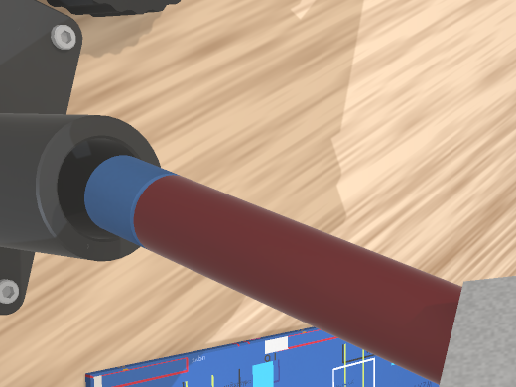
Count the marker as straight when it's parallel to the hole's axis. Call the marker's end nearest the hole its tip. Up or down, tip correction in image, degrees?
Down 12°
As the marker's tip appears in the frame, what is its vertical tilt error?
Tip tilted up
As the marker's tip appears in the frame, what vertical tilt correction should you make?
Tip tilted down
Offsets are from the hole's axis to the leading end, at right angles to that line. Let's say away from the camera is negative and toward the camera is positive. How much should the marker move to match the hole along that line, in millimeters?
-4 mm
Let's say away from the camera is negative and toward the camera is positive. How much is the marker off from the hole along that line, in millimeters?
+4 mm
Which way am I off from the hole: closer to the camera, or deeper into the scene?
Closer to the camera.
